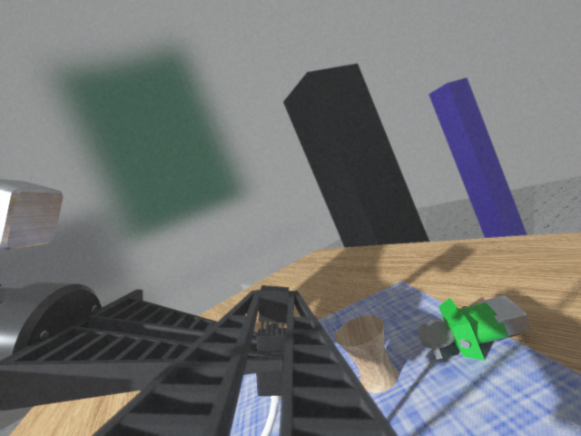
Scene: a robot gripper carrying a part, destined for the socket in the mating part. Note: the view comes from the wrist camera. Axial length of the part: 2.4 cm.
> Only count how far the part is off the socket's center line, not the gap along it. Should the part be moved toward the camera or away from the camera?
away from the camera
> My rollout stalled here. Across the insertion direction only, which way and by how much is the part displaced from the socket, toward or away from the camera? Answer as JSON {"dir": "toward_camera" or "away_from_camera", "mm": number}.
{"dir": "toward_camera", "mm": 14.5}
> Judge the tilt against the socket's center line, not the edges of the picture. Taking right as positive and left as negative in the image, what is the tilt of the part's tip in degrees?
-7°
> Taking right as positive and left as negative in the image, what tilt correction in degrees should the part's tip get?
7°
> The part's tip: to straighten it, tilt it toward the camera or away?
Toward, by 8°.
